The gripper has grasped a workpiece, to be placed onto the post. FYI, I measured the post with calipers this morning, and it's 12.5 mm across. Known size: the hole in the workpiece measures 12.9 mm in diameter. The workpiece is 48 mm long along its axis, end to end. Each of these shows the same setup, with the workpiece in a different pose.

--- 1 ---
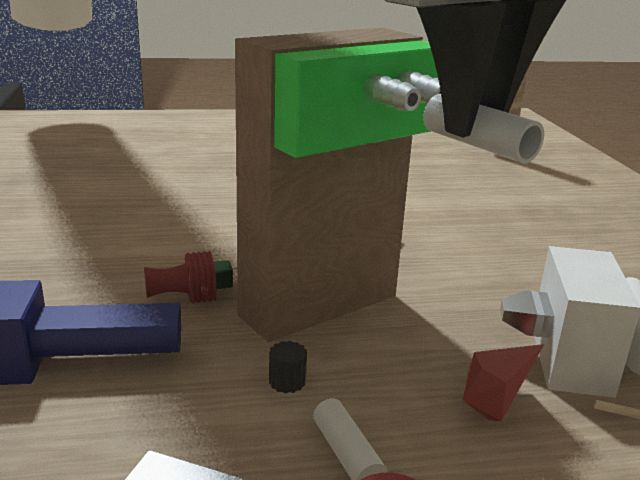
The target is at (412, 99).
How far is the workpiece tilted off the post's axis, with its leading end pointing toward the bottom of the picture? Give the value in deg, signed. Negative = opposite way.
0
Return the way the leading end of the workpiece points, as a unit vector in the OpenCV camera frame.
[-0.60, -0.36, 0.71]

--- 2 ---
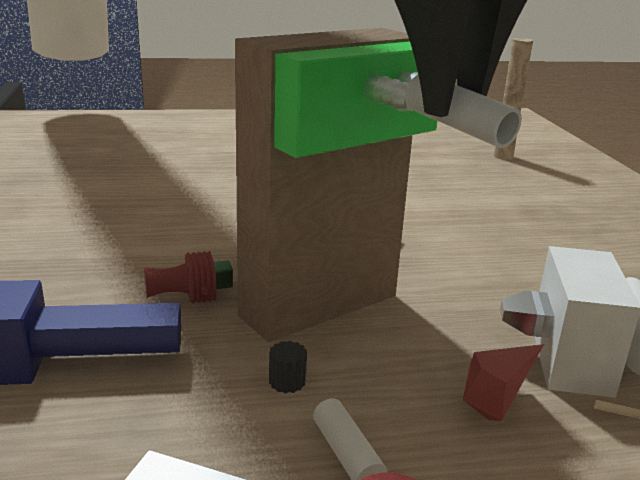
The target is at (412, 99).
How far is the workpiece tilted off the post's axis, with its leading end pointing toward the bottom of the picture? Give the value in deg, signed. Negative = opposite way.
-4
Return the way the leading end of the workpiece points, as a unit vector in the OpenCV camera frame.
[-0.62, -0.43, 0.66]

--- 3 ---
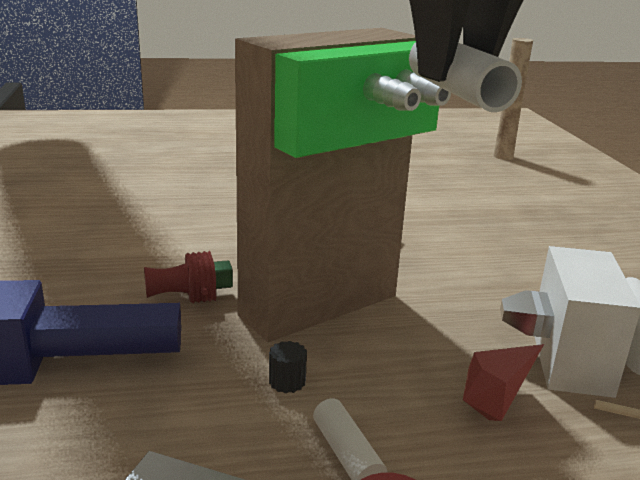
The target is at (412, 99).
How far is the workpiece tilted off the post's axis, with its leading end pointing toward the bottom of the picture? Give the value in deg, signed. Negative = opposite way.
-5
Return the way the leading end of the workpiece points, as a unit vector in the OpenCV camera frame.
[-0.32, -0.43, 0.85]

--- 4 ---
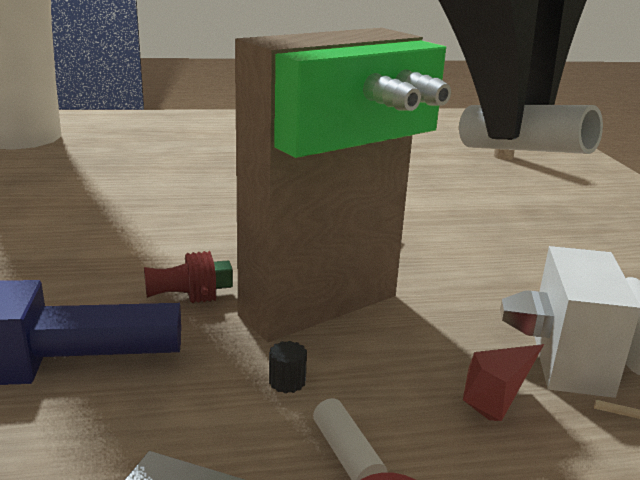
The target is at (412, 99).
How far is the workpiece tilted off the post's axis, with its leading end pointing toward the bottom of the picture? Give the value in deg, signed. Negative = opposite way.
14
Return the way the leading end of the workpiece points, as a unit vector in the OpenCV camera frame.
[-0.66, -0.14, 0.74]

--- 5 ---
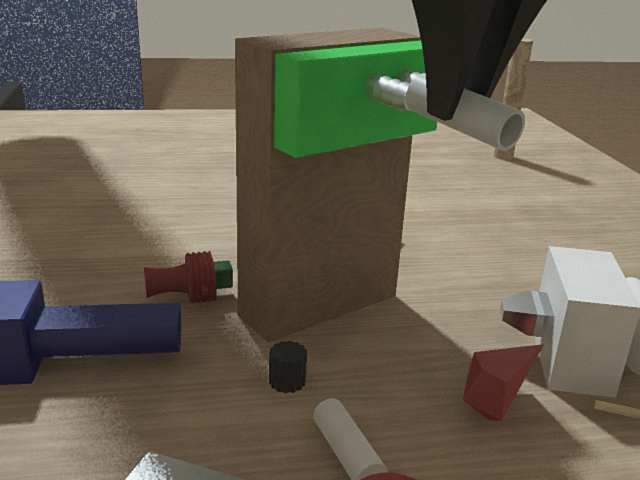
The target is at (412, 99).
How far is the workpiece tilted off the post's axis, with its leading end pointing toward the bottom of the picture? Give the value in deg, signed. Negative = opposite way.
-4
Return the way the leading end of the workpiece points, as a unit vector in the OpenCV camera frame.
[-0.63, -0.44, 0.64]

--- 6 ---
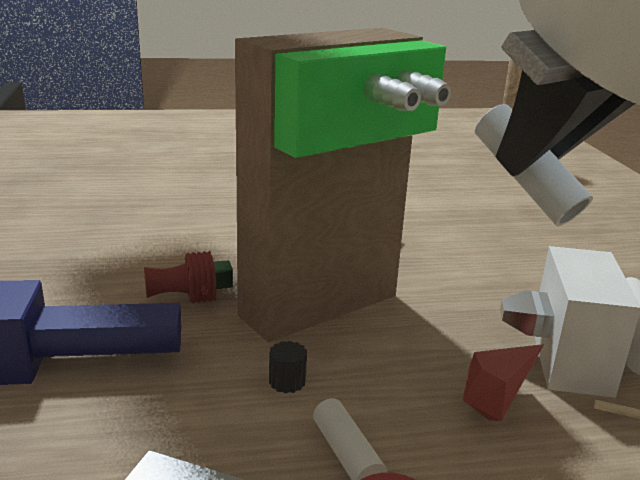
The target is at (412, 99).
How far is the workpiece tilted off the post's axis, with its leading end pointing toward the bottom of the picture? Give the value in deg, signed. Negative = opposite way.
-27
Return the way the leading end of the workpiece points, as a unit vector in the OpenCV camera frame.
[-0.51, -0.75, 0.41]
